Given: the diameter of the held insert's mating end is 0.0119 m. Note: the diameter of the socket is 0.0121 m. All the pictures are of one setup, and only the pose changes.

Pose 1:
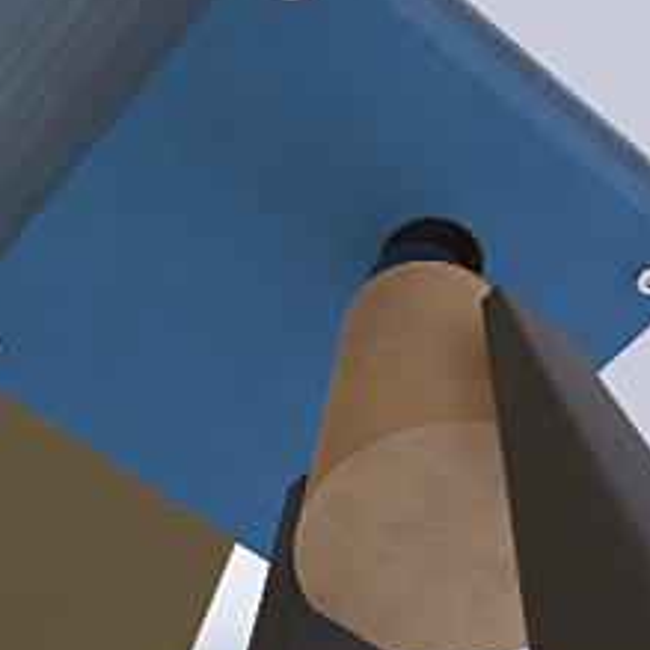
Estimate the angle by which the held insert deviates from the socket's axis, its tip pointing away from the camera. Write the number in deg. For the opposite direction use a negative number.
-2

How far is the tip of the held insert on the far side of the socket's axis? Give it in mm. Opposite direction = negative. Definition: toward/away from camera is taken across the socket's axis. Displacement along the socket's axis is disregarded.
-0.3

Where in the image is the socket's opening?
(430, 264)

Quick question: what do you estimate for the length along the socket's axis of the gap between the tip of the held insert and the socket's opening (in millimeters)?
4.9

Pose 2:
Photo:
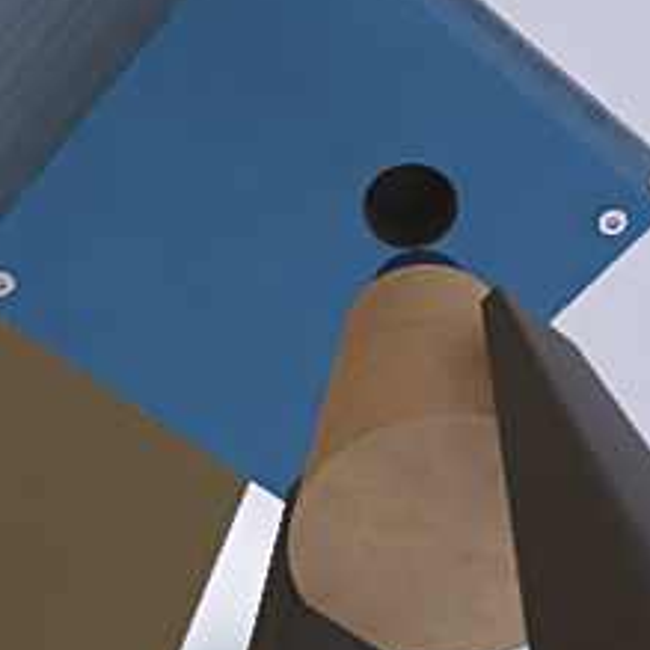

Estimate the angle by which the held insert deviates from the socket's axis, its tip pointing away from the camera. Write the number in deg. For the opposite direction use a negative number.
0

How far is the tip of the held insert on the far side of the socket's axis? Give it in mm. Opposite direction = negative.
0.0

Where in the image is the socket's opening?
(410, 206)

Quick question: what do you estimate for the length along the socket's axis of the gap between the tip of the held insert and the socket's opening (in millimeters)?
22.9

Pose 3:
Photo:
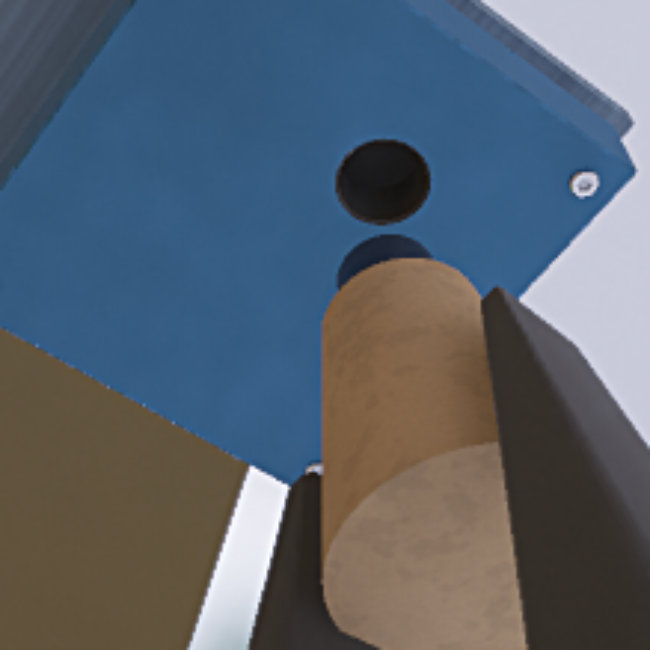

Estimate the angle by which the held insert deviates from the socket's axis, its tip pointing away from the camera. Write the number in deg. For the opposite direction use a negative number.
-5

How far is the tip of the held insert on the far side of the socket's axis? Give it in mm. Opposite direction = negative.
-0.9

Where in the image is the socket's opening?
(383, 182)

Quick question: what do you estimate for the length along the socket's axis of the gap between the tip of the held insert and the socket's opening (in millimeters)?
25.7

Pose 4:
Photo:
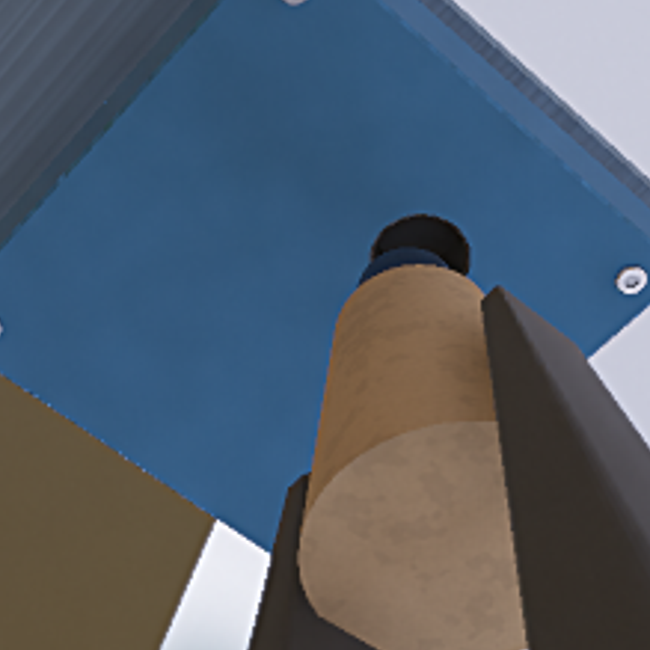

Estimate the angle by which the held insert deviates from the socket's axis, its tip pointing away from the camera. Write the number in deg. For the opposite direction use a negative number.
-1

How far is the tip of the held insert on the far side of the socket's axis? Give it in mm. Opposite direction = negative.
-2.5

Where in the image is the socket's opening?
(420, 259)

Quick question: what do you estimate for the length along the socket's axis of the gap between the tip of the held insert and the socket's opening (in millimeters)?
11.5

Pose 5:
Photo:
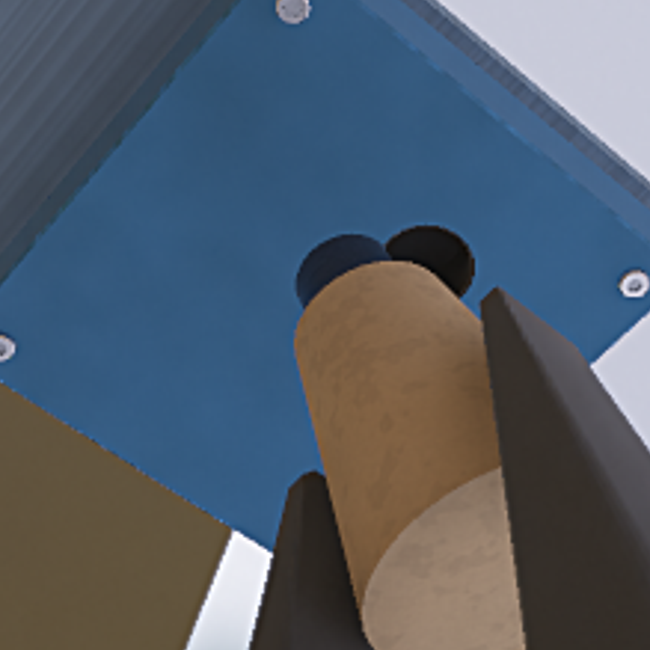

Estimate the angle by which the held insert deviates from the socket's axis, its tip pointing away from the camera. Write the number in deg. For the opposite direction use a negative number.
-11

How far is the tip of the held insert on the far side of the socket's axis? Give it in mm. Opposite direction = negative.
-8.5

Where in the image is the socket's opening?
(425, 269)

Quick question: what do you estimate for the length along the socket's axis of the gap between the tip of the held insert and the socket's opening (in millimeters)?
14.5
